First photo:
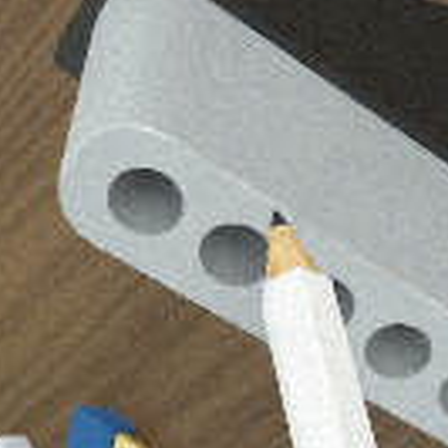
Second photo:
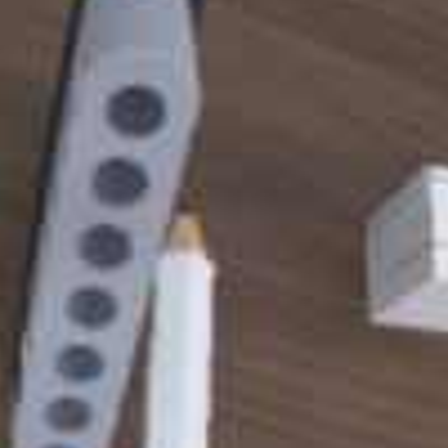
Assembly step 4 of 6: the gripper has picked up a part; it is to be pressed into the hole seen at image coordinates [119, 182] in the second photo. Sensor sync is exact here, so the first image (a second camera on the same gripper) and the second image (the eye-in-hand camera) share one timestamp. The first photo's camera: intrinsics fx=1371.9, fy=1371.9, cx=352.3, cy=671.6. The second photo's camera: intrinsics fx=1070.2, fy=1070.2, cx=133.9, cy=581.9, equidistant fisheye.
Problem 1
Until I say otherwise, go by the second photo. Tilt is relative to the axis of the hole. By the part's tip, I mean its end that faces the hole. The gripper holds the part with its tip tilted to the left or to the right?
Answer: The tip is tilted to the right.
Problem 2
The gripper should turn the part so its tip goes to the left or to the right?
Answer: So the tip goes to the left.
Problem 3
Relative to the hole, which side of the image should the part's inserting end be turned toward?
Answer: Left
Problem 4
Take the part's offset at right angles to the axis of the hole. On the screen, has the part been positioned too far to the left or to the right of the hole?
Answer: It has been positioned too far to the right.
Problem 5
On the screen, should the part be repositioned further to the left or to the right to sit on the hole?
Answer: It should be repositioned further to the left.
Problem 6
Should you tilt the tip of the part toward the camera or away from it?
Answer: away
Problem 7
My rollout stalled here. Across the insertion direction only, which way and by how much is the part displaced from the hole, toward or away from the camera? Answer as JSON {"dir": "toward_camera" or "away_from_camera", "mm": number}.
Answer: {"dir": "away_from_camera", "mm": 2}
